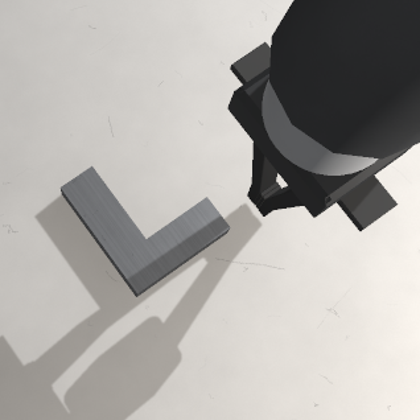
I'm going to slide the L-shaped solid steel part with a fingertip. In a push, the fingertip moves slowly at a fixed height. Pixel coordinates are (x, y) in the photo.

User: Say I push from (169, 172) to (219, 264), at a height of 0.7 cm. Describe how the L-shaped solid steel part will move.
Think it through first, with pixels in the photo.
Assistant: In the photo, it goes mostly down.
The center of mass is at (140, 233).
The push's line passes right of the center of mass.
Pushing down, right of the center of mass, turns it clockwise.
Answer: It slides, and turns clockwise by about 50° (seen from above).
